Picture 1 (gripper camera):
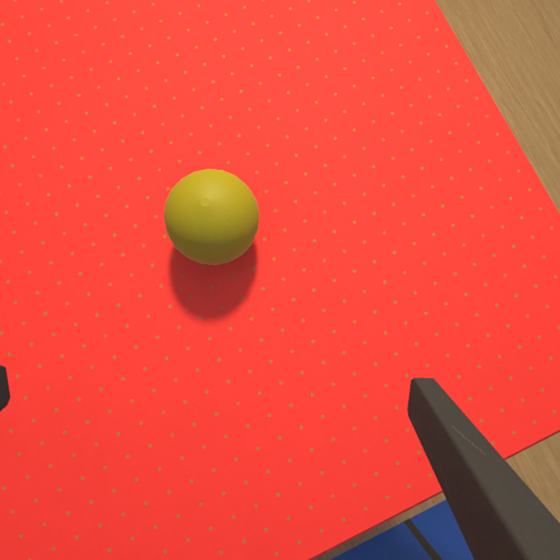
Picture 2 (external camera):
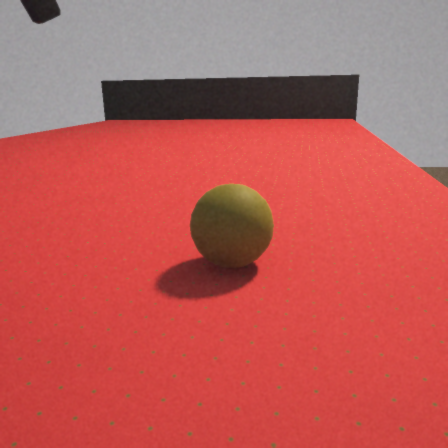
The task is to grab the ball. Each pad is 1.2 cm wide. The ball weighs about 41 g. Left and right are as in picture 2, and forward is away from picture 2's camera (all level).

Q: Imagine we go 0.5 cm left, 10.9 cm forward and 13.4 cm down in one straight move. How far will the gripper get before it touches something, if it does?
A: About 13.2 cm
